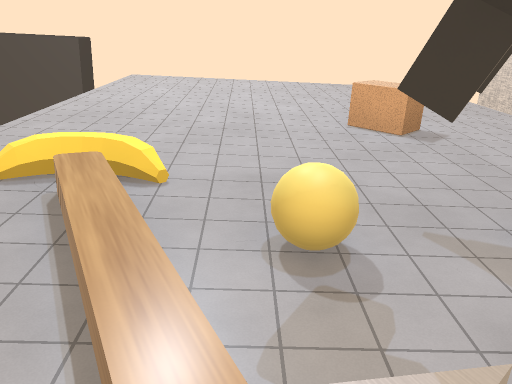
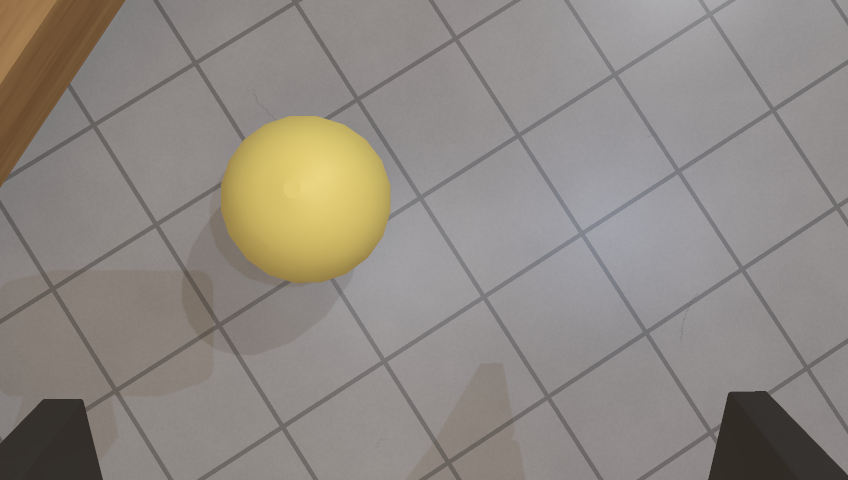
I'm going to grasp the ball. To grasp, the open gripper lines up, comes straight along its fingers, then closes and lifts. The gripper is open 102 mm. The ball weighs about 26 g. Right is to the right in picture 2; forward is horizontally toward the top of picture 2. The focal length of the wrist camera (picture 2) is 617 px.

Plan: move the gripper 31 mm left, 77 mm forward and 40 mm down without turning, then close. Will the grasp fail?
Yes.

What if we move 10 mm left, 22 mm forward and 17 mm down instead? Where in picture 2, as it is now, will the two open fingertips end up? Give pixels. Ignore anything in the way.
[93, 310] and [622, 306]
